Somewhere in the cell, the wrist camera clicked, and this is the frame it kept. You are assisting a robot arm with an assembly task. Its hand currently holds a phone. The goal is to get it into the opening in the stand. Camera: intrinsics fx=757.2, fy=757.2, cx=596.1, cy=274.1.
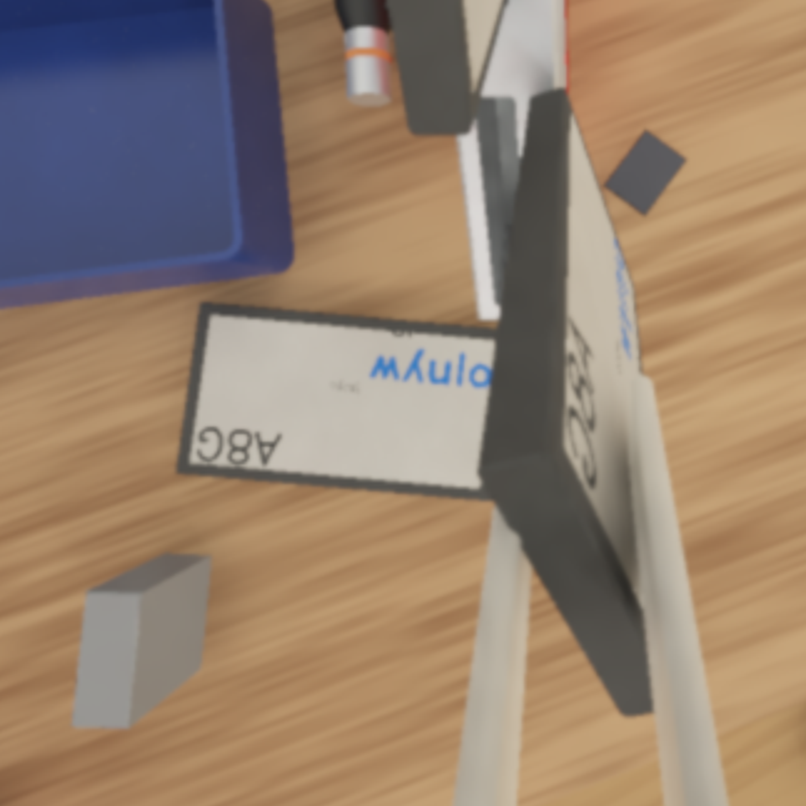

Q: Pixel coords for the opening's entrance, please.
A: (503, 210)
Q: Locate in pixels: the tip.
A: (585, 200)
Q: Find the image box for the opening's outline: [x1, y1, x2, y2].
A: [472, 95, 529, 306]
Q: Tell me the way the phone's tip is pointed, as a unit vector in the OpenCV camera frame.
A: [-0.02, -0.57, 0.82]
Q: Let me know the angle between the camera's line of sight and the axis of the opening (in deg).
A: 30 degrees
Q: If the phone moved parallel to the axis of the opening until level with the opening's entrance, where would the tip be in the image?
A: (585, 199)
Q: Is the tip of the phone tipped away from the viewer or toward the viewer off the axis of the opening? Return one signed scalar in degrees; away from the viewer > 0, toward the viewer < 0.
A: 0
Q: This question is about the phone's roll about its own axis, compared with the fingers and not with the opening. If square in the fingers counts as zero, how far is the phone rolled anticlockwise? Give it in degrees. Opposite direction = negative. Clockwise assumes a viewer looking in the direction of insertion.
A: +17
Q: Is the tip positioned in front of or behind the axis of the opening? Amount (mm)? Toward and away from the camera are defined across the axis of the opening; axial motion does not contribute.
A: in front, 5.1 mm
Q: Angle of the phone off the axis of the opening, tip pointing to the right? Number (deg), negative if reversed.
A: 0
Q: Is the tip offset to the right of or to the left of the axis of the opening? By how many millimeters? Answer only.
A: right, 20.5 mm
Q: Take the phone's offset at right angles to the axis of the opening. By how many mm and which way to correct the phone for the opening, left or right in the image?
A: 20.5 mm left
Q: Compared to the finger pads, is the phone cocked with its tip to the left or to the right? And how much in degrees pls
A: right, 1 degree
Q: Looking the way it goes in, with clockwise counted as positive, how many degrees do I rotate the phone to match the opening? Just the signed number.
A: +17
